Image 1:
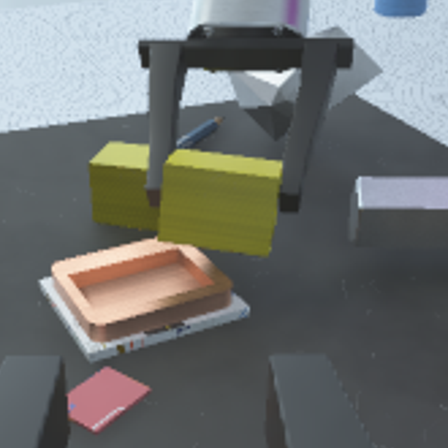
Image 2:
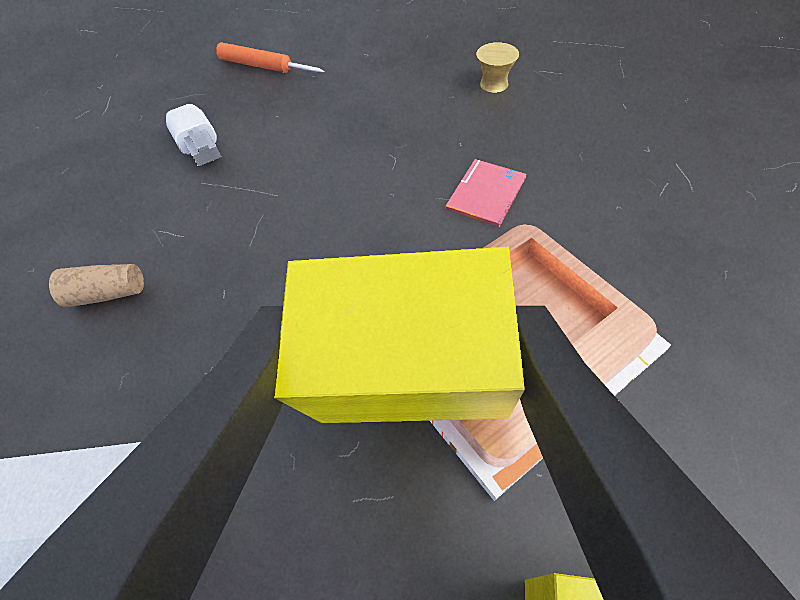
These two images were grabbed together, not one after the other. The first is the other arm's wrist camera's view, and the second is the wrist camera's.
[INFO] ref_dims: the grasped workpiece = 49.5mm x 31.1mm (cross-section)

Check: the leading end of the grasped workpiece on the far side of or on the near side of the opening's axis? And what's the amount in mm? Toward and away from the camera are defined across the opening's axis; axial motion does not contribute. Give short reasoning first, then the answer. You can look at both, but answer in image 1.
Image 1: bottom at (217, 238), opening at (140, 279)
Image 2: bottom at (412, 363), opening at (511, 315)
Let g be the gap along the axis, d the offset away from image 1's camera, and s the offset to the right in image 1
s ≈ 35.2 mm
In image 1 it looks 16.7 mm out along the axis: 0.86 g + 0.51 d - 0.03 s = 16.7
In image 2 it looks -20.3 mm out along the axis: 0.54 g - 0.72 d - 0.43 s = -20.3
Solving: g = 11.3 mm, d = 15.7 mm
Final answer: 15.7 mm to the far side

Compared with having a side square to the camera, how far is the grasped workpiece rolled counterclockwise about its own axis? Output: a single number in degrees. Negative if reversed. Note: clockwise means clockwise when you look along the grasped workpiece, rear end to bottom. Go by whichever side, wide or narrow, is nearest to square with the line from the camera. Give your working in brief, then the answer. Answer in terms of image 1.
Across its bottom, its midline runs from (164, 231) to (270, 246)
Square to the camera, that would run from (163, 233) to (270, 244)
So it's rolled about 6° clockwise
Final answer: -6

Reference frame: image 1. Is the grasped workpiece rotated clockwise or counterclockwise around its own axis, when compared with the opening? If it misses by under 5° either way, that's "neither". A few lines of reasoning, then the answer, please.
Across its bottom, its midline runs from (164, 231) to (270, 246)
Matched to the opening, that would run from (168, 242) to (262, 235)
So it's rolled about 37° clockwise
Final answer: clockwise

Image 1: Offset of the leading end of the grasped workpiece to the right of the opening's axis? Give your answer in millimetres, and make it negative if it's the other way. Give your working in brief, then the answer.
Bottom at (217, 238), opening at (140, 279)
Gap along the axis ≈ 11.5 mm
Pushed straight in, it lands at (216, 260)
Its miss has a component of 76.5 px right
Scale that way ≈ 2.17 px/mm
Offset = 76.5 / 2.17 = 35.3 mm
Final answer: 35.3

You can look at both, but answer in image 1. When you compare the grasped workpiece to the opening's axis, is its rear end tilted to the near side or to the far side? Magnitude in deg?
9° to the far side

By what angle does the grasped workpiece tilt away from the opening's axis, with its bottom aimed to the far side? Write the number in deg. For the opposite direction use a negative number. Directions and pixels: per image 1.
-9

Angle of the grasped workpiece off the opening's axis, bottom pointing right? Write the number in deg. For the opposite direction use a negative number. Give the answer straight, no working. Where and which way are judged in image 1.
-6

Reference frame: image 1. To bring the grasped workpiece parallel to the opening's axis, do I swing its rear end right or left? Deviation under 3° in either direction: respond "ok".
left
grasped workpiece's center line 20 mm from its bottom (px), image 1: (222, 196)
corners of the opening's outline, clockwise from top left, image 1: (67, 275), (177, 247), (215, 283), (97, 315)
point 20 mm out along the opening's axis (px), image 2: (521, 278)
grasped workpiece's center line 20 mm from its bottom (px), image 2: (403, 341)
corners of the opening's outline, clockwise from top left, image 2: (406, 322), (531, 237), (618, 307), (486, 412)
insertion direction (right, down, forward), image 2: [0.05, 0.55, 0.84]
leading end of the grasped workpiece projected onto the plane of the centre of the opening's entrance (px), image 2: (413, 380)
